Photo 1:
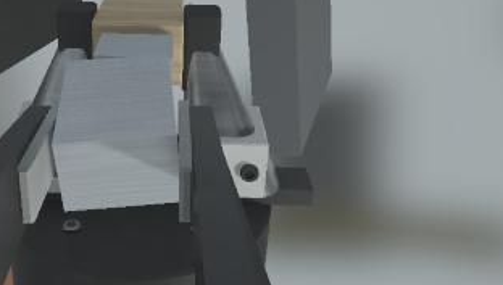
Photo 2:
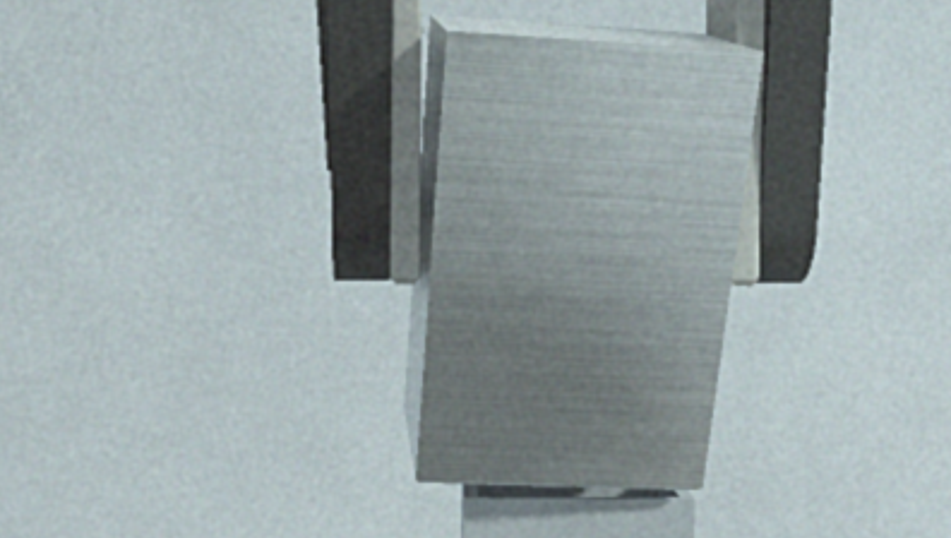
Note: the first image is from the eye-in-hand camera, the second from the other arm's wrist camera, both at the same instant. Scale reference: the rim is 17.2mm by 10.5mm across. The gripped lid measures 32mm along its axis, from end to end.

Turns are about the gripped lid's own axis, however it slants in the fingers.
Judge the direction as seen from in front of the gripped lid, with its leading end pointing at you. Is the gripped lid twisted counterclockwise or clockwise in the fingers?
clockwise
